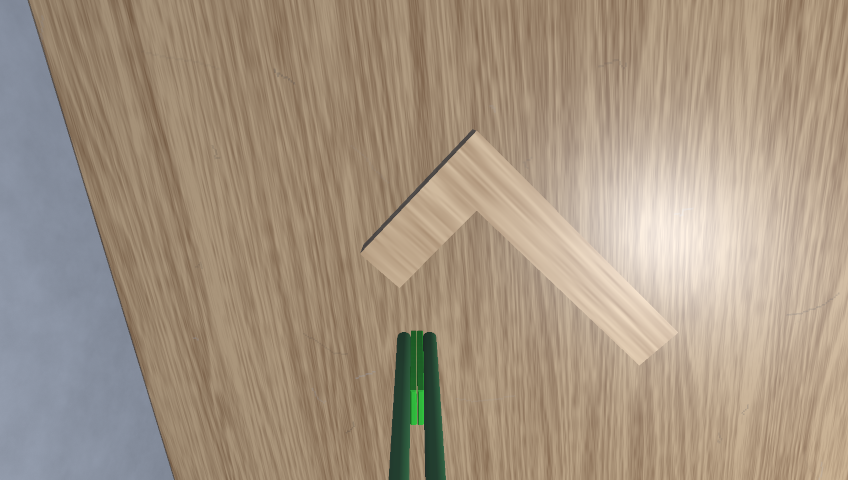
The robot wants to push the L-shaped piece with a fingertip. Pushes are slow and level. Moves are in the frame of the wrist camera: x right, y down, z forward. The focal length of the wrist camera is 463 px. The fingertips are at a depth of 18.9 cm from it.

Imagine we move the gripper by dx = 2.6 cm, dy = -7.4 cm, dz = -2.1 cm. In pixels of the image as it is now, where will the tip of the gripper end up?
[486, 154]

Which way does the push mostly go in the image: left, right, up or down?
up

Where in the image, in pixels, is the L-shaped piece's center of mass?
[521, 245]

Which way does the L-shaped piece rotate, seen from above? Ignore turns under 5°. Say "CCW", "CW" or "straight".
CW
